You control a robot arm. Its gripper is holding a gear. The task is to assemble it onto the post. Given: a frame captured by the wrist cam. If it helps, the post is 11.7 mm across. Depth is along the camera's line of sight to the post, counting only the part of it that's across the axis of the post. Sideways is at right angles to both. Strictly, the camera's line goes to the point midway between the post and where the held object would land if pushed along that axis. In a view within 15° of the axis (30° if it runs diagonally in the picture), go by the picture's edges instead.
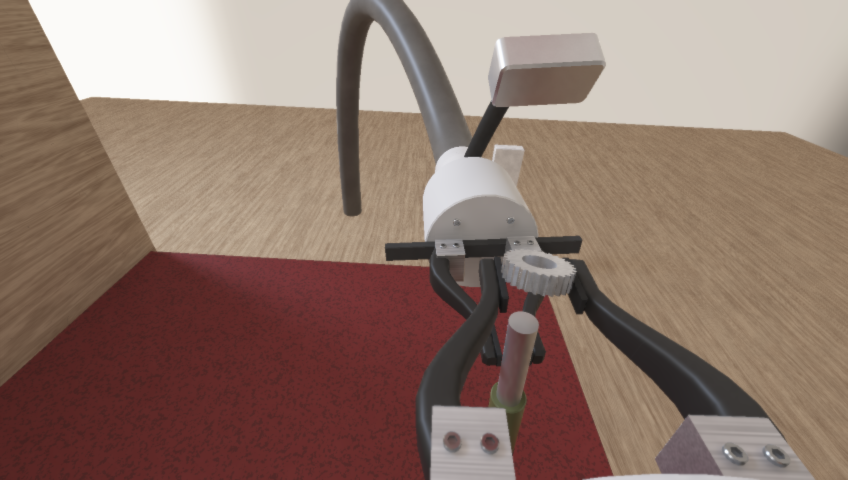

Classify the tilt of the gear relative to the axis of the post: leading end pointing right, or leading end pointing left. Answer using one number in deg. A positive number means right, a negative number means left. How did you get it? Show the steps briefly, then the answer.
Leading end at [534, 280]
10 mm back along its center line: [540, 255]
If it were straight, that would be at [539, 259]
The difference has a component of 0.7 px right
At about 2.91 px/mm, that's 0.7 / 2.91 = 0.2 mm
Its rear end leans asin(0.2 / 10) = 1° that way, so its leading end points left
Final answer: -1

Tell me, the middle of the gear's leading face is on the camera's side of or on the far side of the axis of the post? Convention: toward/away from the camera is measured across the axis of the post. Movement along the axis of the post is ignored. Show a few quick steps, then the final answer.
Leading end at [534, 280], post at [523, 322]
Gap along the axis ≈ 19.7 mm
Pushed straight on, it lands at [527, 316]
Its miss has a component of 7.2 px away from the camera
Scale that way ≈ 1.81 px/mm
Offset = 7.2 / 1.81 = 4.0 mm
Final answer: Far side

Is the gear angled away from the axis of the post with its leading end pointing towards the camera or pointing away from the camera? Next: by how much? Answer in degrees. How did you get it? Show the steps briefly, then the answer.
If it were straight, the gear would be seen about 50° from end-on
It's seen about 68° from end-on
Its rear end leans 68 - 50 = 18° away from the camera, so its leading end points towards the camera
Final answer: 18° towards
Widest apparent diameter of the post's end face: 31 px
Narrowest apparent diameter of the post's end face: 22 px
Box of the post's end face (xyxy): [508, 311, 538, 334]
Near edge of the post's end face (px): [521, 333]
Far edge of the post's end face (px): [525, 312]
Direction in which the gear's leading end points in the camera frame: [-0.11, 0.94, 0.32]
